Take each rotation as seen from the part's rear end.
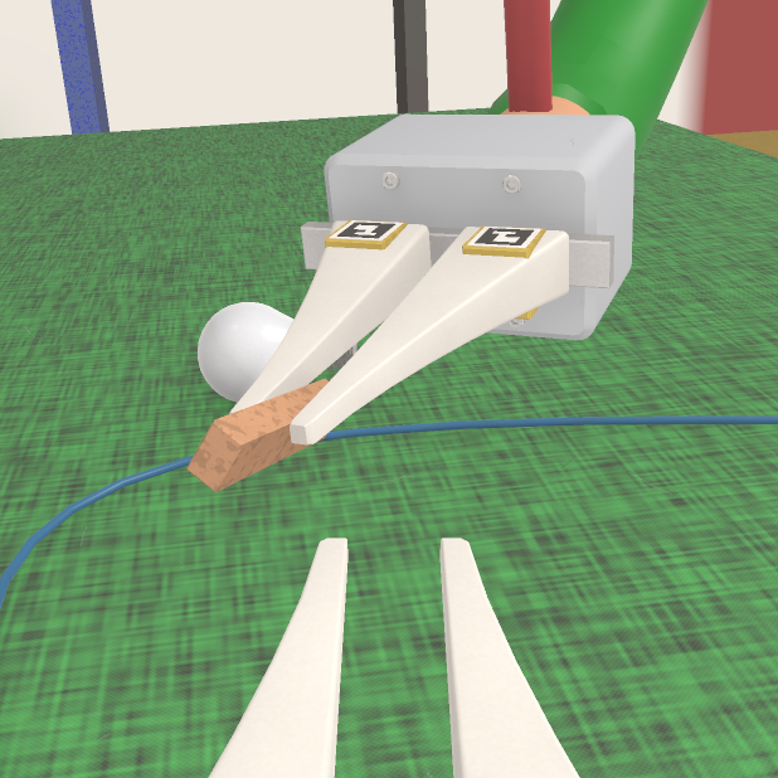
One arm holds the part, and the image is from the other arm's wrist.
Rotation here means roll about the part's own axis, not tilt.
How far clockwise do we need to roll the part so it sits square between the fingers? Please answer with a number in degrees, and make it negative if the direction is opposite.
31
